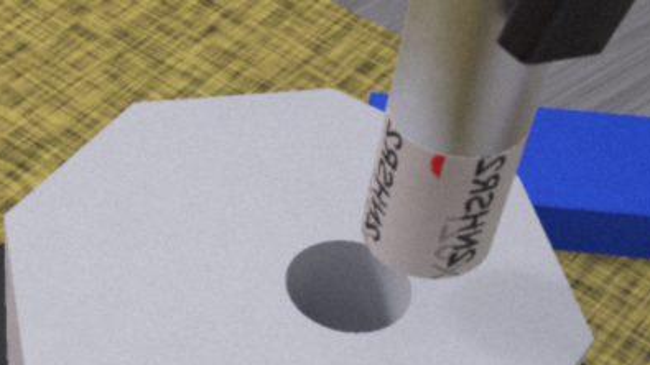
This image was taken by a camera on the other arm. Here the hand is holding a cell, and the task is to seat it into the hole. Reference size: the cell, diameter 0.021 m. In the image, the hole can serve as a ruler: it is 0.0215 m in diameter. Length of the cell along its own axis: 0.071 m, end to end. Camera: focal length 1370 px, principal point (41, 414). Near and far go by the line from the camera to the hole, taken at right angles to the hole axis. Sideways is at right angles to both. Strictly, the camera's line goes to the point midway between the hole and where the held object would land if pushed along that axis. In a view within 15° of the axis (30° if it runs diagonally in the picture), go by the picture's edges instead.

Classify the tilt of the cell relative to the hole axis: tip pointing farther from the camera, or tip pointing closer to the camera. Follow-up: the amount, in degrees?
farther, 1°
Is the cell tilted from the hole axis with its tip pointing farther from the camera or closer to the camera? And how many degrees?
farther, 1°
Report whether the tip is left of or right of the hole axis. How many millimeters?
right, 10 mm
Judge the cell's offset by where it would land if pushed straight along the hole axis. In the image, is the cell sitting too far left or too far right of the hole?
Right
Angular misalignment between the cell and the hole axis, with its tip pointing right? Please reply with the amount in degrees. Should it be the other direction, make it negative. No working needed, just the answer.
2
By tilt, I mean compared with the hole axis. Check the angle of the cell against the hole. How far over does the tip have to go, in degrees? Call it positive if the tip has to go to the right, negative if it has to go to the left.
-2°
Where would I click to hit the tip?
(425, 233)
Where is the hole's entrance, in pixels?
(348, 285)
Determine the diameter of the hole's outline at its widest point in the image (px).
128 px
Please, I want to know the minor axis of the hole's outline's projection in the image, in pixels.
91 px
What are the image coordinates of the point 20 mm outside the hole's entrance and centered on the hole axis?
(371, 200)
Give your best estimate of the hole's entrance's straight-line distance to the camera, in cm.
24.0 cm
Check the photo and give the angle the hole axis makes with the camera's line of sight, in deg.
44°
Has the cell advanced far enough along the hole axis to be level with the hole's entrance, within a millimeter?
no
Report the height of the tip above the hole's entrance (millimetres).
13 mm
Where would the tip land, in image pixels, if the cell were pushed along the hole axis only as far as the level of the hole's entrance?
(408, 286)
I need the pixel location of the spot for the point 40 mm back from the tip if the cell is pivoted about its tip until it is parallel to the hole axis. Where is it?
(490, 30)
